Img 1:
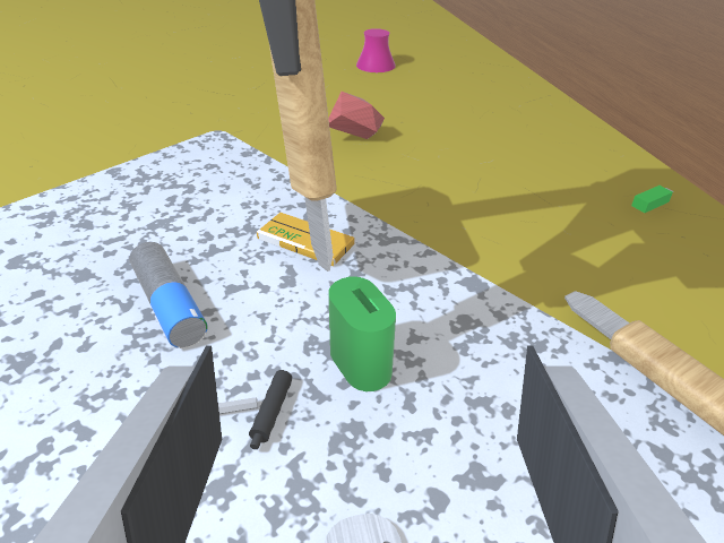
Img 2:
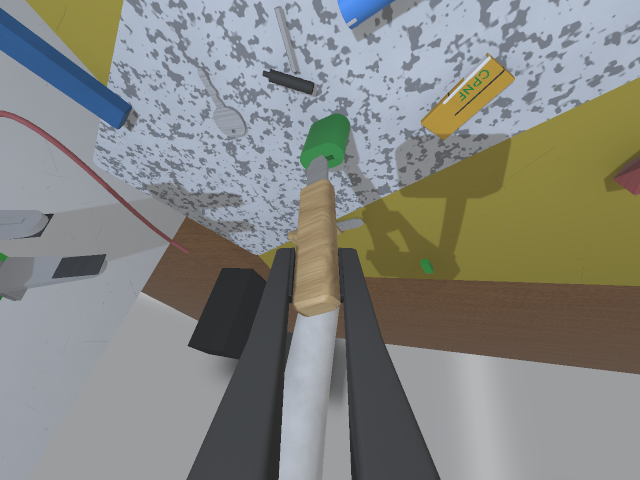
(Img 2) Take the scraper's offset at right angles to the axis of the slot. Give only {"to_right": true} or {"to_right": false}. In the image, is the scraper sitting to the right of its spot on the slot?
{"to_right": false}

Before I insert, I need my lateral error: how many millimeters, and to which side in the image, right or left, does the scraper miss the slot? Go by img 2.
4.7 mm, left

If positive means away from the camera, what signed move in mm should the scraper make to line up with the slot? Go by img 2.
+15.4 mm

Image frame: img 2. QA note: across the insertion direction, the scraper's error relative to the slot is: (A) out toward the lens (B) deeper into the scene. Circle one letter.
A

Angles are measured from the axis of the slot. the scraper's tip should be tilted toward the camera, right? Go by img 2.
yes

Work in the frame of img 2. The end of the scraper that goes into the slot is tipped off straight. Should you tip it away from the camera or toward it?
toward

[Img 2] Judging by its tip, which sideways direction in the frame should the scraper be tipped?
Right

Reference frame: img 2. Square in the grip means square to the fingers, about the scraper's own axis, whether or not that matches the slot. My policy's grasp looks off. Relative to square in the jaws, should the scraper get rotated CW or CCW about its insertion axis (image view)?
CW
